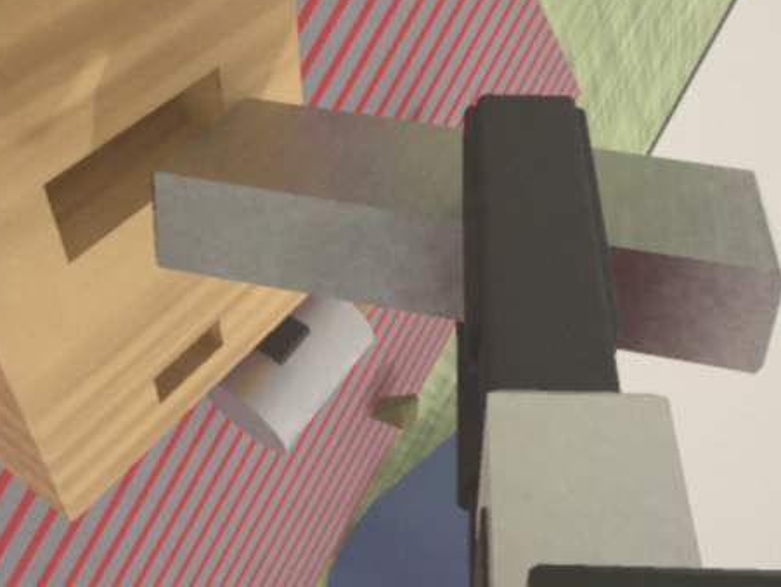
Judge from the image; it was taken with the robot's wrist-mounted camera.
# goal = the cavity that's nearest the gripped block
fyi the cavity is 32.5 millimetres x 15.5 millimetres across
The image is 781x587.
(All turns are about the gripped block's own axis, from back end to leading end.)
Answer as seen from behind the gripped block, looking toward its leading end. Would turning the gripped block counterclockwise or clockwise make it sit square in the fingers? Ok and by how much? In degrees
18° counterclockwise
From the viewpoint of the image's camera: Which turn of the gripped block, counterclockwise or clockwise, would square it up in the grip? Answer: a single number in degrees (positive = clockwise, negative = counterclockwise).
-18
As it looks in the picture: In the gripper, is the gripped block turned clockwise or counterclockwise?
clockwise
